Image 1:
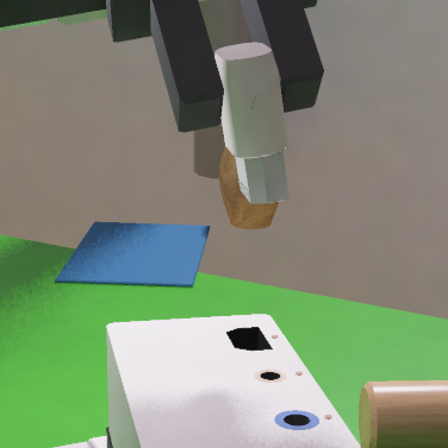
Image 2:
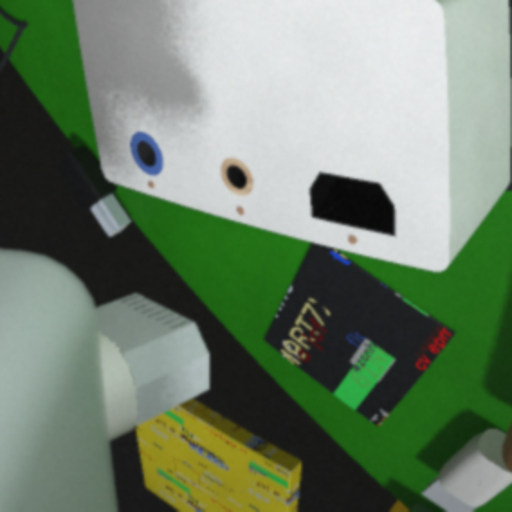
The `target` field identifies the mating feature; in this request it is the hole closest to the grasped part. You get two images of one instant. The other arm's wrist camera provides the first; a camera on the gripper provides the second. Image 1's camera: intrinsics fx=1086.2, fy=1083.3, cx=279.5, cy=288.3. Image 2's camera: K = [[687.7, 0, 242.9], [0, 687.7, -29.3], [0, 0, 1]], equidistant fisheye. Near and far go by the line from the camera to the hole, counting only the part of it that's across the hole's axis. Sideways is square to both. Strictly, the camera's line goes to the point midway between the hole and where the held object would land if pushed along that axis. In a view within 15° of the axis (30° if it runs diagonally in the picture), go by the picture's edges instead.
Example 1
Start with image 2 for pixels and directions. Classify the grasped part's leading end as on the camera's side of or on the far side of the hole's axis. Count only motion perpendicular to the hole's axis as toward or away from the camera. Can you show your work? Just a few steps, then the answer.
Image 2: tip at (166, 336), hole at (350, 202)
Image 1: tip at (263, 193), hole at (247, 338)
Let g be the gap along the axis, d the offset away from image 2's camera, and s the offset downward in image 2
s ≈ -1.4 mm
In image 2 it looks 34.8 mm out along the axis: 0.67 g + 0.75 d + 0.01 s = 34.8
In image 1 it looks 42.0 mm out along the axis: 0.93 g - 0.2 d + 0.31 s = 42.0
Solving: g = 46.6 mm, d = 4.7 mm
=> far side
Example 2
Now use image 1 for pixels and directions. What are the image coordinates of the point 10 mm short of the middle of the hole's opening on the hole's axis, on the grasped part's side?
(248, 308)
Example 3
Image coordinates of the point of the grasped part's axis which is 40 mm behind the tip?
(243, 55)
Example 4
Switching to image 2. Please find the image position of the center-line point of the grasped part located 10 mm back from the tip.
(114, 358)
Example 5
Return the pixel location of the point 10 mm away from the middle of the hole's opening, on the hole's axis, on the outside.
(322, 226)
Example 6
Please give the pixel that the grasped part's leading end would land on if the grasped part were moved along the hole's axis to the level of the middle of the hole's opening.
(332, 209)
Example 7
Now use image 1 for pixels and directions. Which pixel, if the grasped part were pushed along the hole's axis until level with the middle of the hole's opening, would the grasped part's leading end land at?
(259, 343)
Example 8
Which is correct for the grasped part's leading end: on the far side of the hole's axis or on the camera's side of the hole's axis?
camera's side
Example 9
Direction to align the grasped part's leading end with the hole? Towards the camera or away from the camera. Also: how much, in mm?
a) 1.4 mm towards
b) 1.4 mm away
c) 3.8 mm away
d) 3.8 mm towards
c
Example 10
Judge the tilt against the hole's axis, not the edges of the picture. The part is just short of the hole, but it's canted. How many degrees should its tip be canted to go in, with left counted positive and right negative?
+9°
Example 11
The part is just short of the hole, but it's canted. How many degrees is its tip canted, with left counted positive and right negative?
-9°
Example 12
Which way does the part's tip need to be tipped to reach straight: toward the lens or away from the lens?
Toward the lens, by 6°.
